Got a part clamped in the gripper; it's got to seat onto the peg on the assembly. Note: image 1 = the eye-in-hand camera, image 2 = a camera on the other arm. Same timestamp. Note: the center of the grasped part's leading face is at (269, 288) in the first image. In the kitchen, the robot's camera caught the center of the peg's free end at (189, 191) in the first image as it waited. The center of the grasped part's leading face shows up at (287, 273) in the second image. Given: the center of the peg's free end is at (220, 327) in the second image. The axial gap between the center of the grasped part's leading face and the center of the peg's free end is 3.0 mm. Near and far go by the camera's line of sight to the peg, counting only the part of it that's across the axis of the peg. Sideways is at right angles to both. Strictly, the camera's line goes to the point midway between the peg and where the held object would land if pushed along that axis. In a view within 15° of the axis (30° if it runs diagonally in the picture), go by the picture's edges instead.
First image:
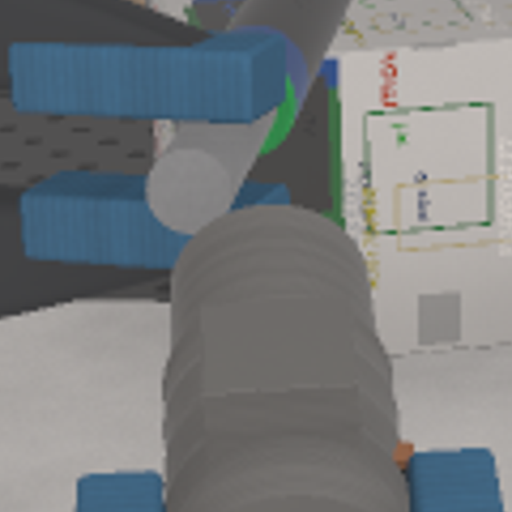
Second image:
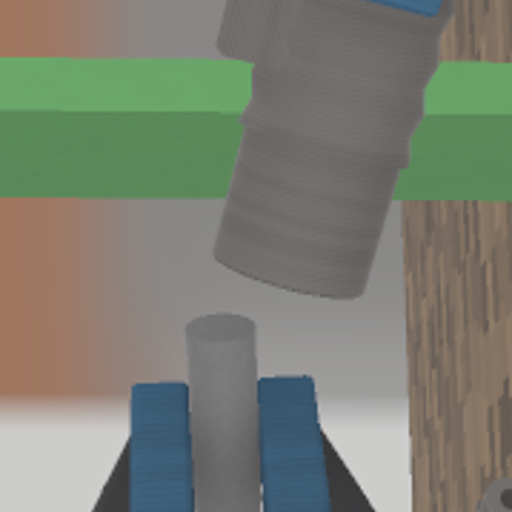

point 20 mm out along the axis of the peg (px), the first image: (151, 256)
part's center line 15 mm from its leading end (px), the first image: (277, 389)
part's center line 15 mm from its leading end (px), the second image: (323, 142)
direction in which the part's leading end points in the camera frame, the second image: [-0.24, 0.92, 0.32]
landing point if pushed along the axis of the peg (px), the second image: (288, 297)
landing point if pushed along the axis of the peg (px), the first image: (273, 278)

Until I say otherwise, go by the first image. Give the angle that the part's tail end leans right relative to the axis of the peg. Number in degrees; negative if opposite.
16

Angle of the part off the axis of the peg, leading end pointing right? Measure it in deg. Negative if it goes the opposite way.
-16

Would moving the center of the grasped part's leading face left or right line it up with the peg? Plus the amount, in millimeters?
10.2 mm left

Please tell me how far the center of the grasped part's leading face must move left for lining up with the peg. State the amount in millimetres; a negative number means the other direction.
10.2

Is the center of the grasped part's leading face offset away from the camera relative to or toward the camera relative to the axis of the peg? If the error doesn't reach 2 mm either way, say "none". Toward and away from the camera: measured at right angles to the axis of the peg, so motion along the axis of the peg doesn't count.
away

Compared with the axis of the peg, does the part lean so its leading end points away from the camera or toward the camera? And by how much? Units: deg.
11 deg toward
